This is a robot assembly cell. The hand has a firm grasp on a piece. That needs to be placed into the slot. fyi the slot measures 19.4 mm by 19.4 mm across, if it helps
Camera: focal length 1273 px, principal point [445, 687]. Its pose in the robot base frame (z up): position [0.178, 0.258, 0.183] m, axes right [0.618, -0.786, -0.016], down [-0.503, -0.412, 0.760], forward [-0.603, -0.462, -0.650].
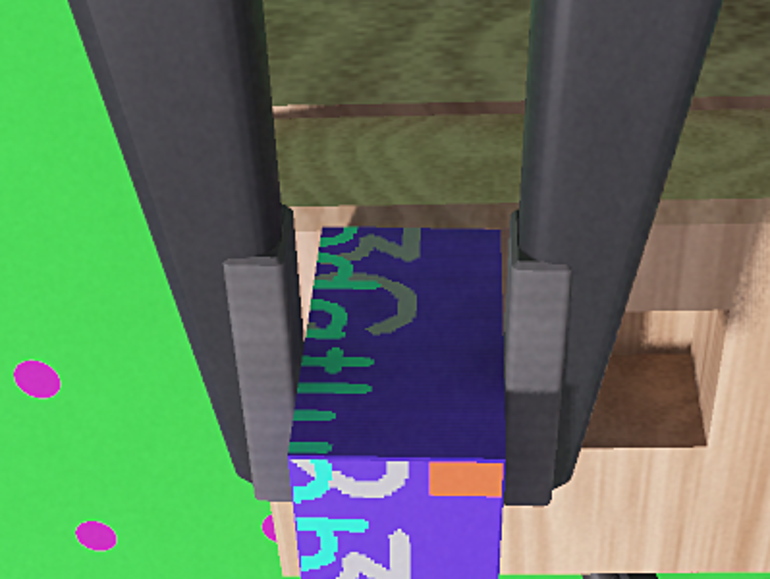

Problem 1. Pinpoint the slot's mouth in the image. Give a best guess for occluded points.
[635, 383]
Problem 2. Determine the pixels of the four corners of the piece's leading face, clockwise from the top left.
[322, 225], [500, 228], [493, 377], [332, 374]
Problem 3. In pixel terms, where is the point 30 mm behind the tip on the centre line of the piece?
[401, 484]
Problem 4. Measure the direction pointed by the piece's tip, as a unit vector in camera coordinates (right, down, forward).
[0.02, -0.76, 0.65]
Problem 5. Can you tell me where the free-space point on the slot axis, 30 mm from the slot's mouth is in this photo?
[658, 558]
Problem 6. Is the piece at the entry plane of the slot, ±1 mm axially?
No
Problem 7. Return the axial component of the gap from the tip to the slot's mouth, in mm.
2.9 mm
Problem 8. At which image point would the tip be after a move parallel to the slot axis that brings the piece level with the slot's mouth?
[413, 290]
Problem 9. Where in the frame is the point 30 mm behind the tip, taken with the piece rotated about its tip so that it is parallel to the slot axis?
[401, 484]
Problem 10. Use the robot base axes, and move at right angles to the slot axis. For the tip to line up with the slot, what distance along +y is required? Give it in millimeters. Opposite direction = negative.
-28.0
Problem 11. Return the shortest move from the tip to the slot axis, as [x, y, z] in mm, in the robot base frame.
[6.6, -28.0, 0.0]
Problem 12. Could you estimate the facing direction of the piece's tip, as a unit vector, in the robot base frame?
[0.00, 0.00, -1.00]
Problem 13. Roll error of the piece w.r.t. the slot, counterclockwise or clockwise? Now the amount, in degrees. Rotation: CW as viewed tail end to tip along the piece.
Clockwise, 2°
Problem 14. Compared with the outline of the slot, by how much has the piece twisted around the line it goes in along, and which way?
Clockwise, 2°.
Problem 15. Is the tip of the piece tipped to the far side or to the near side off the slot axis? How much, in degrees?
0°
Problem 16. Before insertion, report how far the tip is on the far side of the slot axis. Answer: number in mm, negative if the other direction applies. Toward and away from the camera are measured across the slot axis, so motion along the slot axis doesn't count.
-14.3
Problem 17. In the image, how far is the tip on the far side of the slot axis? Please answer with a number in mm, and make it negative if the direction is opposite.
-14.3
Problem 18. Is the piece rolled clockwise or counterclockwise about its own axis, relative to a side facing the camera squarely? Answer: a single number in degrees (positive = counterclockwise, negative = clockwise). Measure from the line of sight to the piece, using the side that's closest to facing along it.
4
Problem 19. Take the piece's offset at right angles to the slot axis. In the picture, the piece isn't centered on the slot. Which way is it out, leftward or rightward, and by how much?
Leftward, 24.9 mm
